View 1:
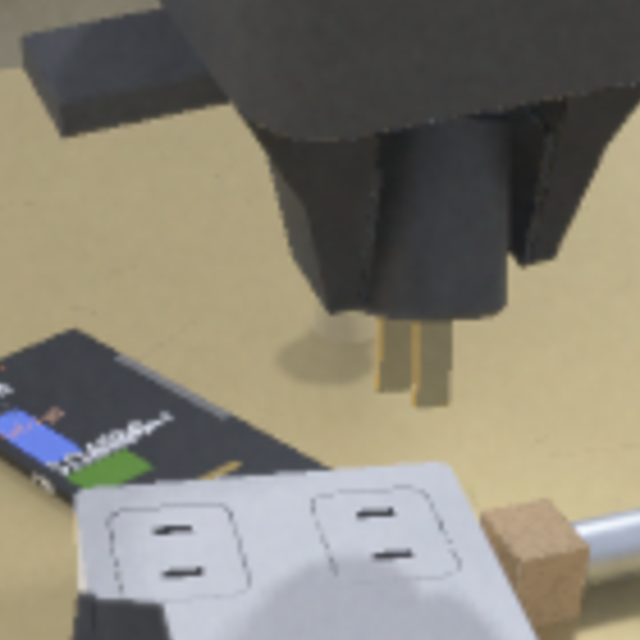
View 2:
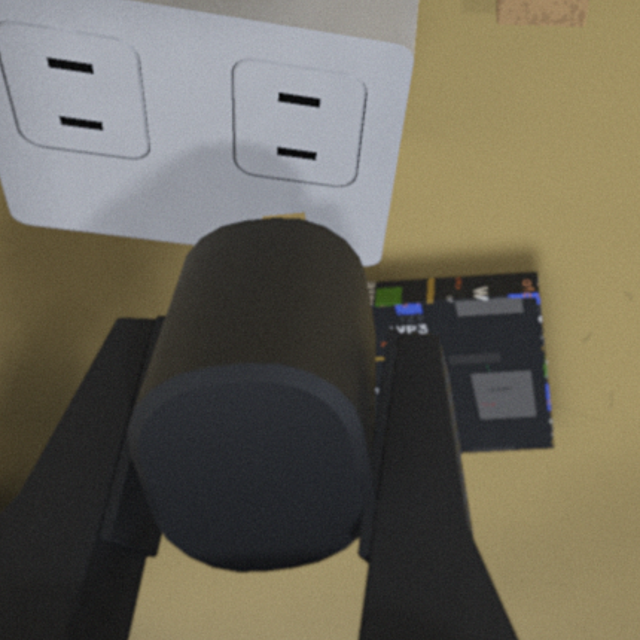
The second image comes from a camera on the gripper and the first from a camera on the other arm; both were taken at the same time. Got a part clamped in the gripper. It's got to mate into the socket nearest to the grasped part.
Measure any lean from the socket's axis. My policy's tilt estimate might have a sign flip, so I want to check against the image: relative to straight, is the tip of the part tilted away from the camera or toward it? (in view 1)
The tip is tilted toward the camera.
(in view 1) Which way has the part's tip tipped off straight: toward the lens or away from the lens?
Toward the lens, by 18.4°.
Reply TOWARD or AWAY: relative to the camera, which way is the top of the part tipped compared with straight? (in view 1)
AWAY
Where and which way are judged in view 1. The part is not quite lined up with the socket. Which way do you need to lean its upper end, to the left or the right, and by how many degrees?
To the right, 3.2°
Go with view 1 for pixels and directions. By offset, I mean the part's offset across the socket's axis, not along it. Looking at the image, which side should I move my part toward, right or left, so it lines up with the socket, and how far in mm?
Left, 2.8 mm
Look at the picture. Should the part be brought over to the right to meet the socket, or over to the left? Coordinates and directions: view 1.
left
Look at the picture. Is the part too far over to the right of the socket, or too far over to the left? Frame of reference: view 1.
right
